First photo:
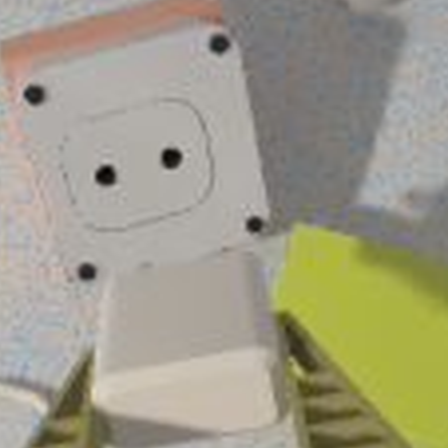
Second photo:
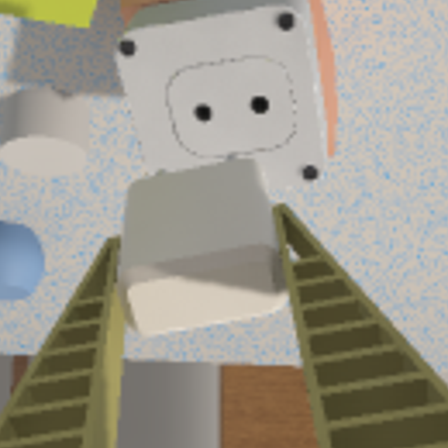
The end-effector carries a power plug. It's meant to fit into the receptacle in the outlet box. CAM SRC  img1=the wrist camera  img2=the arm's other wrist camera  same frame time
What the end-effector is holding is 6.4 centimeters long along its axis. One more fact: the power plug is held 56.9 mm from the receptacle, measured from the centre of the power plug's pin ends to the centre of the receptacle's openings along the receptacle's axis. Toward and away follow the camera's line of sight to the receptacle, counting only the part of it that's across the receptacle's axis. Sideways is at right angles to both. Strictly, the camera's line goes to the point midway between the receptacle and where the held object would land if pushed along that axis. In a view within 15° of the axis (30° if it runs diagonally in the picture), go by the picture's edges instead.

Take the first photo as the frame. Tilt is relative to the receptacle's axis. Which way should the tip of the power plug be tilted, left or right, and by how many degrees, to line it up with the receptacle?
Left, 10.7 degrees
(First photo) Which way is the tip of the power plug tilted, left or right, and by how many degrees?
Right, 10.7 degrees
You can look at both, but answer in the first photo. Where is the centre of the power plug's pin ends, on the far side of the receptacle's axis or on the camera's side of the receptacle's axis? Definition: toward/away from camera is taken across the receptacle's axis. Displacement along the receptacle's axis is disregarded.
Far side
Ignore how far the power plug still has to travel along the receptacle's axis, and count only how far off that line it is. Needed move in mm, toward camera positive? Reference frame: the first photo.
8.4 mm
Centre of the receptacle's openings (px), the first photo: [138, 167]
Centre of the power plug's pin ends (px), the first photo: [185, 263]
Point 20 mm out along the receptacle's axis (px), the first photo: [150, 186]
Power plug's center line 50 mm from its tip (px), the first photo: [189, 370]
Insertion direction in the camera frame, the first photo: [-0.17, -0.46, 0.87]
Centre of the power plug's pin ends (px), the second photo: [197, 168]
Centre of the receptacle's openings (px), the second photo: [231, 109]
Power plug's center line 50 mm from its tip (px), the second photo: [200, 263]
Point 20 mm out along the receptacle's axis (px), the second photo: [222, 136]
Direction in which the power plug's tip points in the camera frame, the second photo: [0.01, -0.53, 0.85]
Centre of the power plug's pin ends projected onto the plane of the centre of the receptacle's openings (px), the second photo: [224, 85]
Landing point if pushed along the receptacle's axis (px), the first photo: [147, 195]
